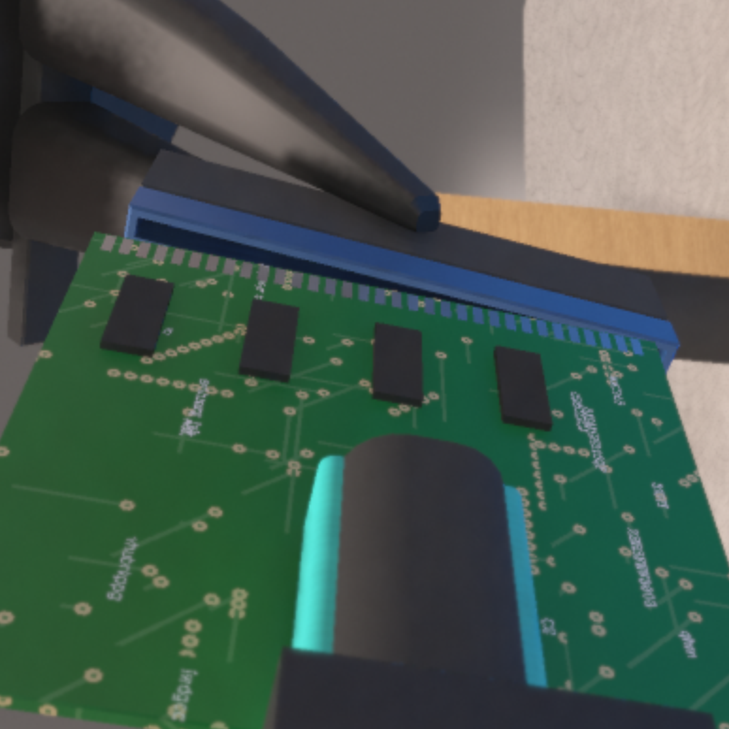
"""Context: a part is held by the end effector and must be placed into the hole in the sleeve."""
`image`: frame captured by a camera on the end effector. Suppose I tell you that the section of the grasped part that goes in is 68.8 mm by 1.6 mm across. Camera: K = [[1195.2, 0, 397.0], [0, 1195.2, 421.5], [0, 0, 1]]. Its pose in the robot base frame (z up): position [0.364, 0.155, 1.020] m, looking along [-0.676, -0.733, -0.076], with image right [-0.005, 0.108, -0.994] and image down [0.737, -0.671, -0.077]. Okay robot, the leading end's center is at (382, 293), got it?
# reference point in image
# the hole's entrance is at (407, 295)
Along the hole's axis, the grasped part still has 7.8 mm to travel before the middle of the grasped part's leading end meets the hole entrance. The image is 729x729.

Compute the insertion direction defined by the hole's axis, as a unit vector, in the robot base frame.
[-0.95, -0.30, -0.03]
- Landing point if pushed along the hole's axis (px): (383, 268)
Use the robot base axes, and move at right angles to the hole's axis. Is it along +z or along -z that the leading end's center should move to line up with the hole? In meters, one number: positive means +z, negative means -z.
-0.0035
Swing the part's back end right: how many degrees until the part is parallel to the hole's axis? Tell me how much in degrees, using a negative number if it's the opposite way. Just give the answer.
0
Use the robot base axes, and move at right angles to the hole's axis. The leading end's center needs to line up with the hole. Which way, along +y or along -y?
-y
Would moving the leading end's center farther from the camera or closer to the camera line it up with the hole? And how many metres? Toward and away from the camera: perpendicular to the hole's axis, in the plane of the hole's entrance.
0.0037 m farther
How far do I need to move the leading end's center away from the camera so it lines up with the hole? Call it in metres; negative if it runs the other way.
+0.0037
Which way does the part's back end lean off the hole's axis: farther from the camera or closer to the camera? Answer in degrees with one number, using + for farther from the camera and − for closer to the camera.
+6
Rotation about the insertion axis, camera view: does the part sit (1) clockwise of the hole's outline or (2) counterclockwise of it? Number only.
2
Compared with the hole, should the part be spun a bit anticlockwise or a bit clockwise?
clockwise
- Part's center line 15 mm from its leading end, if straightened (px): (380, 349)
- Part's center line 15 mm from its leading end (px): (380, 360)
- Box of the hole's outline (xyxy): [136, 217, 665, 368]
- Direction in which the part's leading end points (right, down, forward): [0.00, -0.58, 0.81]
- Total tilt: 6°
